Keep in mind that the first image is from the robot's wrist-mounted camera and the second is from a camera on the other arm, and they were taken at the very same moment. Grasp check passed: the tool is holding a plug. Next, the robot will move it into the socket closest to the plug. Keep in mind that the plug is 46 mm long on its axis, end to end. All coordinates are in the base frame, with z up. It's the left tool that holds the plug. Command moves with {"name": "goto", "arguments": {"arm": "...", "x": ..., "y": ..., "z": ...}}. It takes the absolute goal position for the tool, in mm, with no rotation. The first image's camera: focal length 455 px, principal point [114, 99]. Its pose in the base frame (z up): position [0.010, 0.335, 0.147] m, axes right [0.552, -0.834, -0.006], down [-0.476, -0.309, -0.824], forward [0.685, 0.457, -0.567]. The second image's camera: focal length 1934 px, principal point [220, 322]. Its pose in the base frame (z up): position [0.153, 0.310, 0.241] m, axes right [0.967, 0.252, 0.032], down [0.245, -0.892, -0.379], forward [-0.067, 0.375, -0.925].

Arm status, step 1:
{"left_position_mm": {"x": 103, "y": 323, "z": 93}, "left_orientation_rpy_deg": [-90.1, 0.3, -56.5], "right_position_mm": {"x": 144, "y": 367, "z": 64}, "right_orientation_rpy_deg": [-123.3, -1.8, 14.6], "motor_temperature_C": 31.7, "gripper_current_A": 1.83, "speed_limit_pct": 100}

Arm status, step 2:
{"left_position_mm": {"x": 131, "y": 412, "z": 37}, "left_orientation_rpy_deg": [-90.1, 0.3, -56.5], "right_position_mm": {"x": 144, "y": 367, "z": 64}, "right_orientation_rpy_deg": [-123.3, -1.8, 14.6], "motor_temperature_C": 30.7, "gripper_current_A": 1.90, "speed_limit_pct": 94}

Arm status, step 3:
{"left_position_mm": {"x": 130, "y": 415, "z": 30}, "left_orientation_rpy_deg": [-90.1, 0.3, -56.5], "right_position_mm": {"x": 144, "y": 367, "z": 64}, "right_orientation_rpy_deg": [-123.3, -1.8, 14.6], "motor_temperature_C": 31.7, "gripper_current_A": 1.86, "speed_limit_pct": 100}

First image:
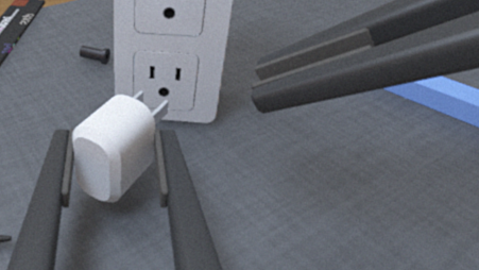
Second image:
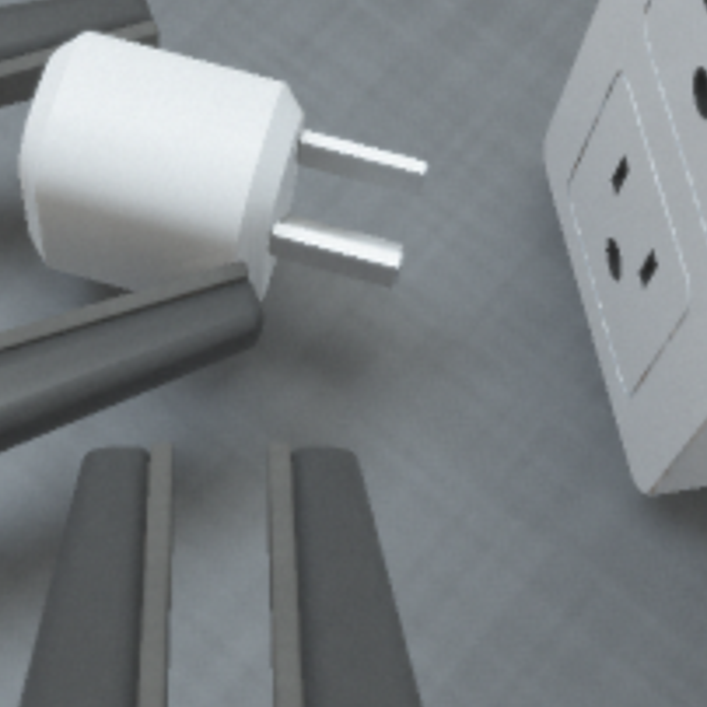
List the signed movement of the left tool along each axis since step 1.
{"x": 27, "y": 92, "z": -63}

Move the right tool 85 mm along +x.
{"name": "goto", "arguments": {"arm": "right", "x": 229, "y": 367, "z": 64}}
